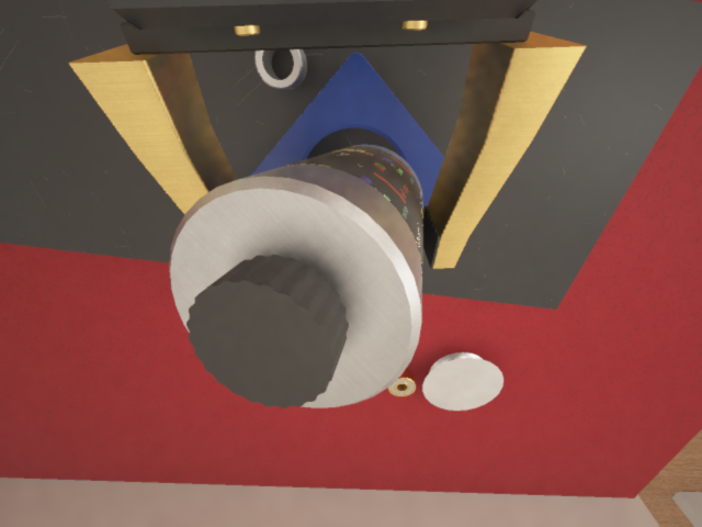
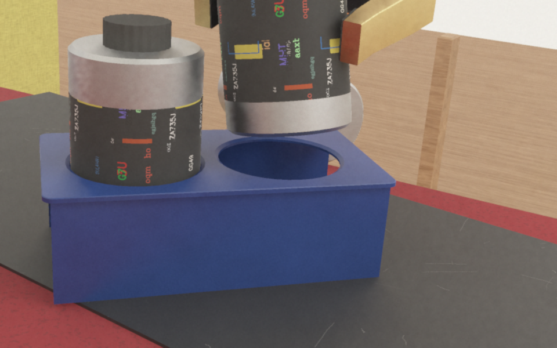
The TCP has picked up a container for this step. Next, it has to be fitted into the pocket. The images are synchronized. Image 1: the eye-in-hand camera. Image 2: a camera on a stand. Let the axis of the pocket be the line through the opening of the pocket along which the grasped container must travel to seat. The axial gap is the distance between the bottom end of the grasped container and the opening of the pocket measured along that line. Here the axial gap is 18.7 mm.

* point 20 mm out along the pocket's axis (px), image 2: [282, 120]
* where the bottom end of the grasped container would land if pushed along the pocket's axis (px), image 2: [286, 162]
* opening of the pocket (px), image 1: [353, 185]
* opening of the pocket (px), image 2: [279, 156]
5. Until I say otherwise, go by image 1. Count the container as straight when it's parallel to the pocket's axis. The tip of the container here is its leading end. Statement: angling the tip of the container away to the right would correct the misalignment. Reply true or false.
false
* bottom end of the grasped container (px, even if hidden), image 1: [365, 204]
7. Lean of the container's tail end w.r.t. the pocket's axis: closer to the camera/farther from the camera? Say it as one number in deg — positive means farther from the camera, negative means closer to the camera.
-5
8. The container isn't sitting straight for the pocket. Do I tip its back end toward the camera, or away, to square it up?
Away
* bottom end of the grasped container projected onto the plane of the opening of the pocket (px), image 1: [365, 194]
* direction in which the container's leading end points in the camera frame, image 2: [0.06, 0.98, 0.20]
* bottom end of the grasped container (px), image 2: [289, 127]
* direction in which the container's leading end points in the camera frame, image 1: [0.22, -0.41, 0.88]
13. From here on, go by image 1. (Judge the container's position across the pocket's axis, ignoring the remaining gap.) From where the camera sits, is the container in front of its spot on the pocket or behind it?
behind
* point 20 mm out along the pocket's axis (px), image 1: [353, 195]
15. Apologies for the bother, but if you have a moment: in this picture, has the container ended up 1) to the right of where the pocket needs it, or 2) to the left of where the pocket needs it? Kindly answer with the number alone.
1
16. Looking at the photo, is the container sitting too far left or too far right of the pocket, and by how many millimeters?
Too far right, 7 mm
